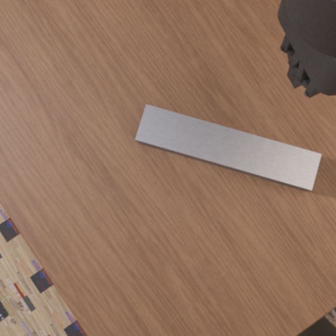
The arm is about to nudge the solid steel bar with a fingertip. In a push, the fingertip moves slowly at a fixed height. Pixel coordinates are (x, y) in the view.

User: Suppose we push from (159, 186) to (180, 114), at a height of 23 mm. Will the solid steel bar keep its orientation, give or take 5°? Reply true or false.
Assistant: false
